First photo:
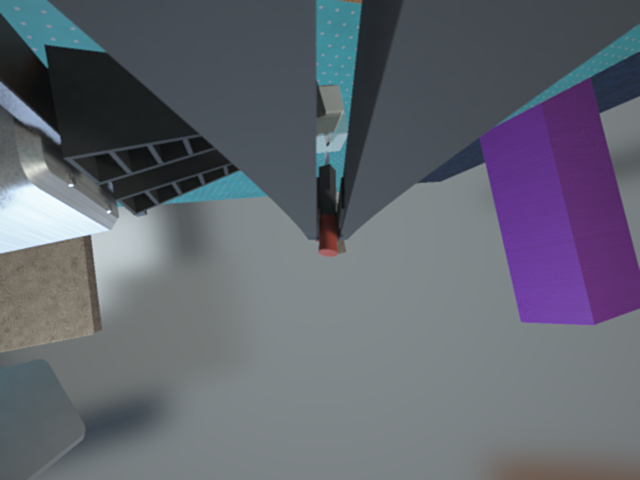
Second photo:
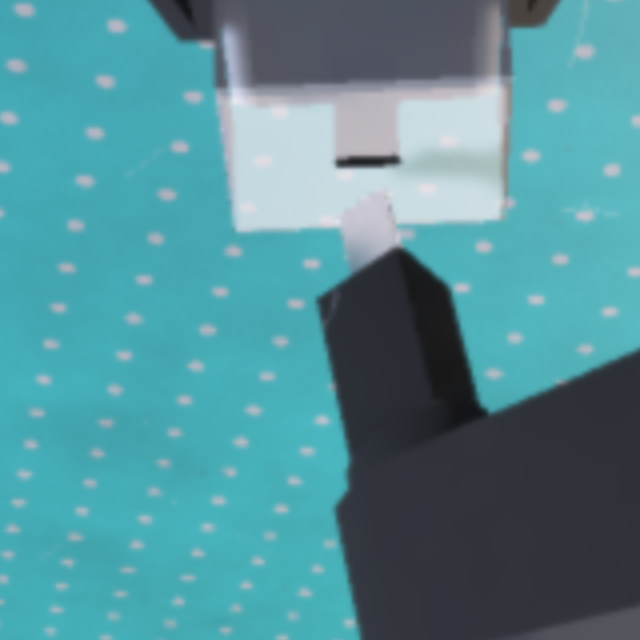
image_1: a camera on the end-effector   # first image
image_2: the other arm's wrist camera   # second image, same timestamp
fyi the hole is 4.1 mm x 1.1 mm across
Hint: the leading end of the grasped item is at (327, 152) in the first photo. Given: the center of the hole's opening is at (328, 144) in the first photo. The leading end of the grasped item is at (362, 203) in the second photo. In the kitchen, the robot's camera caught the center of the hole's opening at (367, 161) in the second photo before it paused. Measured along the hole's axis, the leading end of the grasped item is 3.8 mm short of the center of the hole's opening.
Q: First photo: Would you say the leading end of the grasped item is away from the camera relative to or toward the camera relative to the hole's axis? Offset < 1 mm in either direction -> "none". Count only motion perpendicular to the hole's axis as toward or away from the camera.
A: none
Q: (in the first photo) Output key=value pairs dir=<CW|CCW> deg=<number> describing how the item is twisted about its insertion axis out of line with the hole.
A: dir=CCW deg=34.5
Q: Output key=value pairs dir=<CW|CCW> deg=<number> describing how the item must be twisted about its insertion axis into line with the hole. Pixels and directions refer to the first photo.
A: dir=CW deg=34.5
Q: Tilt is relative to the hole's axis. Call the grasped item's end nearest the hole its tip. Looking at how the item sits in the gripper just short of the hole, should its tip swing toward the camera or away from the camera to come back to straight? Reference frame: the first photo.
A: Its tip should swing 10.3° toward the camera.
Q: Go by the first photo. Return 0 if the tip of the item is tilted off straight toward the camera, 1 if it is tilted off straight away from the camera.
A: 1
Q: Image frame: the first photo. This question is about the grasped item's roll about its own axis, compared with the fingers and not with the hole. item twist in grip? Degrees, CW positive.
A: -26.8°
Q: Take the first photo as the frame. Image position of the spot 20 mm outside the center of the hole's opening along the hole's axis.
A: (336, 187)
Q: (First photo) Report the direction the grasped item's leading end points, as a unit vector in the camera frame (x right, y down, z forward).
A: [0.00, -0.95, 0.33]
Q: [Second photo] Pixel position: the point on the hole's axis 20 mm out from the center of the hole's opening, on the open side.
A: (380, 441)
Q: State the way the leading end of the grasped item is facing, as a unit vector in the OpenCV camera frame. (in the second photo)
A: [-0.17, -0.82, 0.55]
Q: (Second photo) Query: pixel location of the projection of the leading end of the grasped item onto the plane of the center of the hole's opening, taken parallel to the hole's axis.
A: (360, 152)
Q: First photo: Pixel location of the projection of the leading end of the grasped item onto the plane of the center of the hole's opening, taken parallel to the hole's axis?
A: (325, 144)
